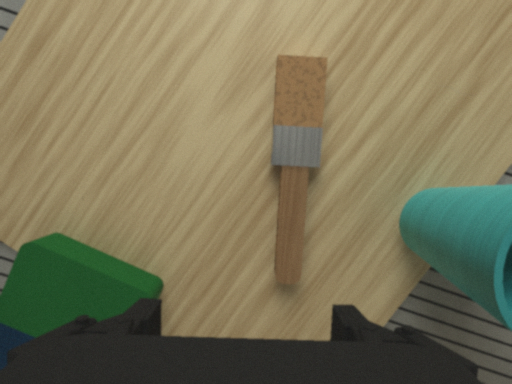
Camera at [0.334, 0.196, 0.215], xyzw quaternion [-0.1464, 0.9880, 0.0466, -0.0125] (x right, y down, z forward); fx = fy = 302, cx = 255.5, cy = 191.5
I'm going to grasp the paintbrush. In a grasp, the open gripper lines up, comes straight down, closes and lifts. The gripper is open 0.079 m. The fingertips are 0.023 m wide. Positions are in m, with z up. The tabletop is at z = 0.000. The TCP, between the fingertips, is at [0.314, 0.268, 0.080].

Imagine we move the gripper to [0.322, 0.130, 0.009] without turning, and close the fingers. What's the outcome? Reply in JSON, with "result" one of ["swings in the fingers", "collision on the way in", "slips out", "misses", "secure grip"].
{"result": "secure grip"}

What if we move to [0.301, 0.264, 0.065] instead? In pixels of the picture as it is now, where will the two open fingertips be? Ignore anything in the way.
[199, 305] and [351, 310]

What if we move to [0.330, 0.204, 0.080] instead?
[165, 179] and [342, 185]

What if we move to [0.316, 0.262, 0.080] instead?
[162, 307] and [332, 313]

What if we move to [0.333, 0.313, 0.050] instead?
[126, 356] and [262, 360]
